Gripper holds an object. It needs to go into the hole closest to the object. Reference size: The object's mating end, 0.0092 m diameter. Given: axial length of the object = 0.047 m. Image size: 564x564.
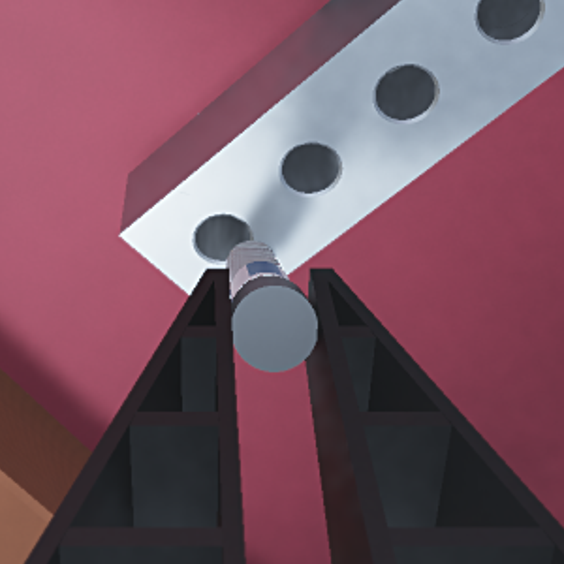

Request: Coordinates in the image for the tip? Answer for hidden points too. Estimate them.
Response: (251, 265)
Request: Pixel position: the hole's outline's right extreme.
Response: (250, 238)
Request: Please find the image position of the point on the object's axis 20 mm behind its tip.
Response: (259, 287)
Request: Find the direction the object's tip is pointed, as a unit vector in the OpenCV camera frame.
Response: [-0.01, -0.04, 1.00]
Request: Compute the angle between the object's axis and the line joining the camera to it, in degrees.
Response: 10
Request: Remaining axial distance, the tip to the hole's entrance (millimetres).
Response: 5.2 mm
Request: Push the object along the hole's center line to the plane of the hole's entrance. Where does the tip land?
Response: (250, 249)
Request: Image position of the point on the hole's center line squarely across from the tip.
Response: (223, 256)
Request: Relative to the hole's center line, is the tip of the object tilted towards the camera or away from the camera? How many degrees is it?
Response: 25° away
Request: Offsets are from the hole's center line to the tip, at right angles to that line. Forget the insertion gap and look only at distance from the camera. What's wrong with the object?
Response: Too far from the camera.
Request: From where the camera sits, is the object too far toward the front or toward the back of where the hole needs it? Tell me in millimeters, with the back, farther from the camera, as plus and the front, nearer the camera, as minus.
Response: +2.3 mm
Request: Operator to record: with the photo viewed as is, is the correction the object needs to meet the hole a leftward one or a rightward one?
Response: Leftward
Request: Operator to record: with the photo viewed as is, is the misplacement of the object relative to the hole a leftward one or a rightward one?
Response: Rightward
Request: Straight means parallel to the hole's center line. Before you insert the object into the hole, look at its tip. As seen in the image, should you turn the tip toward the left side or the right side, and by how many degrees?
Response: The right side, 2 degrees
